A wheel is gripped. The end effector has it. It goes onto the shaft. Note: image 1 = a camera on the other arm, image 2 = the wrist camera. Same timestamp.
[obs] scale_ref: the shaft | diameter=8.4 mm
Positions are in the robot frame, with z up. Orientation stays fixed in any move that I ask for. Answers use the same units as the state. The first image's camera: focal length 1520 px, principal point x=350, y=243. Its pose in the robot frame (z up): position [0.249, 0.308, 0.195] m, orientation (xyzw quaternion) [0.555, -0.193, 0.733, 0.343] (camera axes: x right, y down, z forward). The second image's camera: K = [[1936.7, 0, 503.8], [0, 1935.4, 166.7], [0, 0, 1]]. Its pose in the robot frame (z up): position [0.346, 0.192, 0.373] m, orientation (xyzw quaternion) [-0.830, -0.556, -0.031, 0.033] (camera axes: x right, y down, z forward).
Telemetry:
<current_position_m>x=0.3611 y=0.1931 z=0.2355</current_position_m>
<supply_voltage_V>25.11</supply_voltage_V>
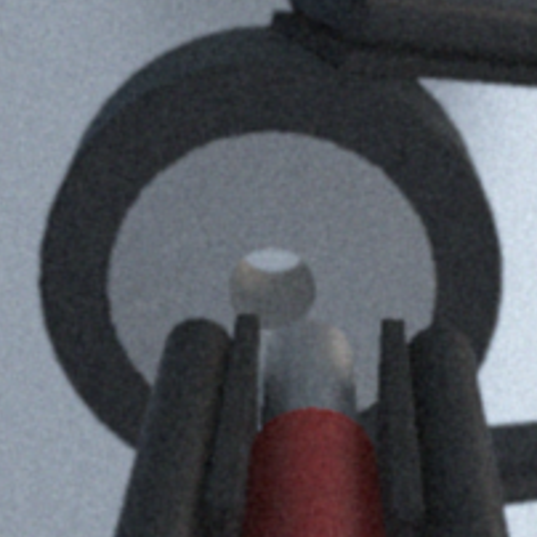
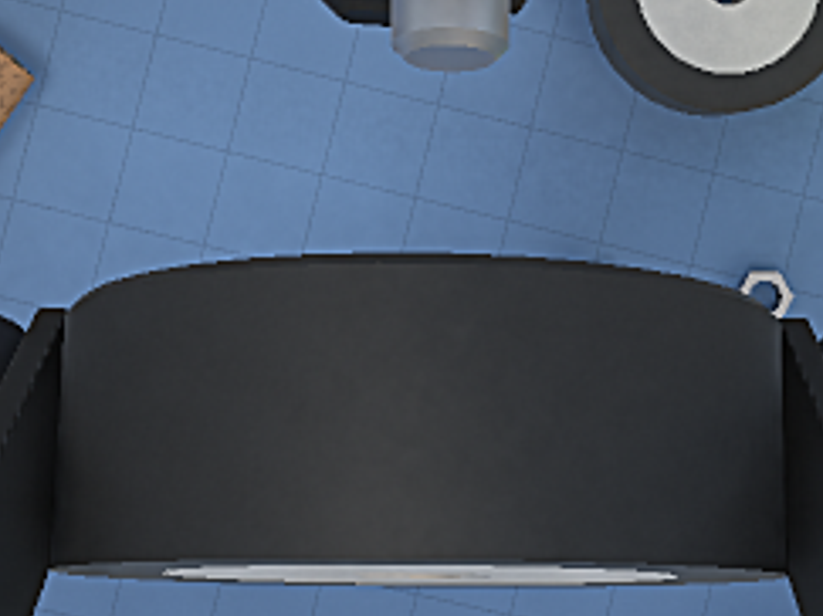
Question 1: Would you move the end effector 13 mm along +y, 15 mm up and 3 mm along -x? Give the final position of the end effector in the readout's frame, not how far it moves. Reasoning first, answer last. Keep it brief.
Now at x=0.3611 y=0.1931 z=0.2355
Move by x=-0.0030 y=0.0130 z=0.0150
x: 0.3611 - 0.0030 = 0.3581
y: 0.1931 + 0.0130 = 0.2061
z: 0.2355 + 0.0150 = 0.2505
So: x=0.3581 y=0.2061 z=0.2505
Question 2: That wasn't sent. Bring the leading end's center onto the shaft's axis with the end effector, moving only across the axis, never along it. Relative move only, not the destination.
x=-0.0001 y=0.0014 z=0.0032
